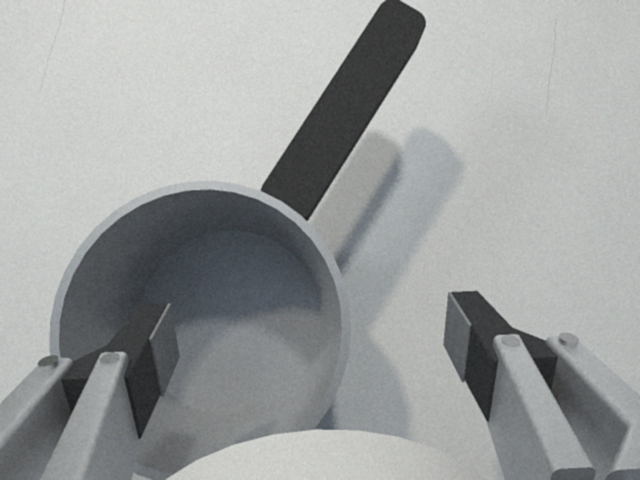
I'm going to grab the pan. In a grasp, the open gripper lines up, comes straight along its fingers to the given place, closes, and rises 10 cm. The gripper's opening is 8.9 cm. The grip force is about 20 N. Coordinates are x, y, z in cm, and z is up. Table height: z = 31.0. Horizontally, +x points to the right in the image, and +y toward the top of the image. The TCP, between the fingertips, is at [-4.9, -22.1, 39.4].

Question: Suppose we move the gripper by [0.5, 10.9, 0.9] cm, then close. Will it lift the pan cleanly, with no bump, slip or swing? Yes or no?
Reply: No
